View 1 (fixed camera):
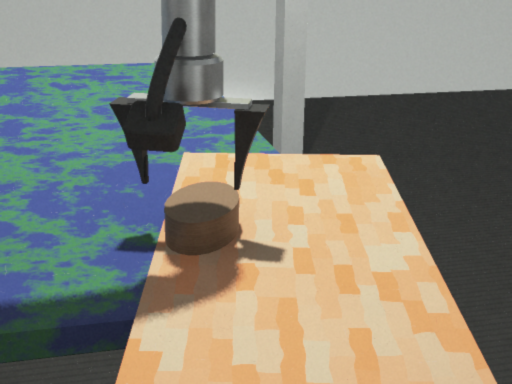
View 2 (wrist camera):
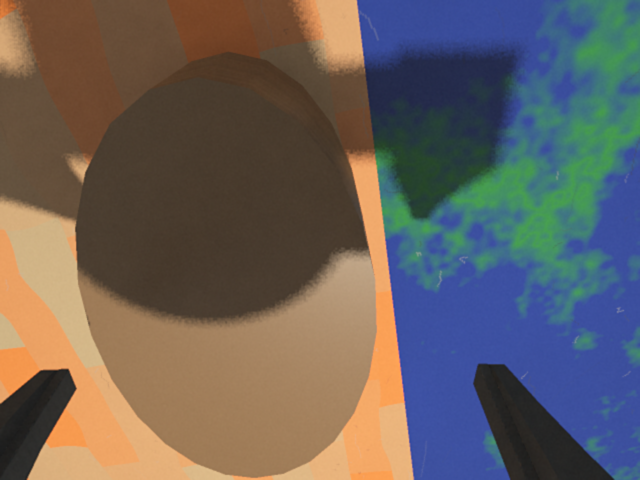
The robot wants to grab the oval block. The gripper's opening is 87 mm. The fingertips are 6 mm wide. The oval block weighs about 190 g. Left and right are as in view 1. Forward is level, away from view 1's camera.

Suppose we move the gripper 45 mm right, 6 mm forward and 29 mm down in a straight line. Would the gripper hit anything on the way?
Yes.
